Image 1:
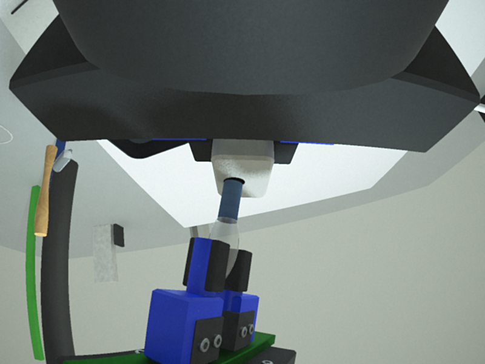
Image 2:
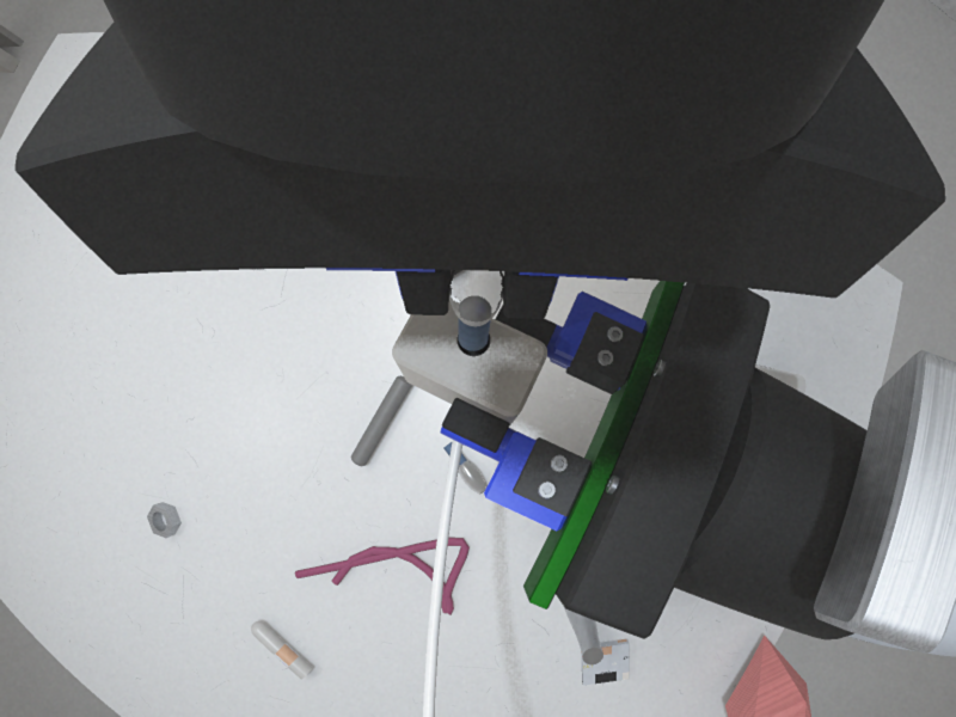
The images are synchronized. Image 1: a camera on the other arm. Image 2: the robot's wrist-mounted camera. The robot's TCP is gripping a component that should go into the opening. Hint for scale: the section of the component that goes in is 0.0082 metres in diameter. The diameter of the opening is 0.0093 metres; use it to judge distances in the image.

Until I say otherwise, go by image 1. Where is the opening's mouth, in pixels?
(234, 181)
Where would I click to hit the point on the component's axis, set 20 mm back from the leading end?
(225, 229)
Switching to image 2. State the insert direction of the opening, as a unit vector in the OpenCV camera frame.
[-0.02, 0.25, 0.97]
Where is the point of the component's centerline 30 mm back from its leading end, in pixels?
(477, 282)
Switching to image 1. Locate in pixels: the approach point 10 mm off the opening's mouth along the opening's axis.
(233, 204)
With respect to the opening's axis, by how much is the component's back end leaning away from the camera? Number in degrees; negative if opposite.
3
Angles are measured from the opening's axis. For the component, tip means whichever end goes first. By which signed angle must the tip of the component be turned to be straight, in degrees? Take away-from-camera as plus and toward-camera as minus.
+3°
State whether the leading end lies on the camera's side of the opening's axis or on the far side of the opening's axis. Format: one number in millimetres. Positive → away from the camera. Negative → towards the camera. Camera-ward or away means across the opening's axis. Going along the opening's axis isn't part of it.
0.4
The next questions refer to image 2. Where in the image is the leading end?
(473, 337)
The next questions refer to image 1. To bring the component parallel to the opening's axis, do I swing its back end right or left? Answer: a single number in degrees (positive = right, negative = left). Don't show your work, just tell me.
7
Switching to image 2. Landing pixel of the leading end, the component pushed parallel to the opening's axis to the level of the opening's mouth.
(473, 338)
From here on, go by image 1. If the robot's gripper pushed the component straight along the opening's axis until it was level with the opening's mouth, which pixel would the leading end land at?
(233, 182)
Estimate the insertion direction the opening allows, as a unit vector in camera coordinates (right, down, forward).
[0.03, -0.91, 0.41]
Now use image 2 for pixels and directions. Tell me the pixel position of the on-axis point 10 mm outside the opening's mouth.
(474, 329)
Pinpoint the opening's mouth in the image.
(473, 340)
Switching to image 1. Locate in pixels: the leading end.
(233, 183)
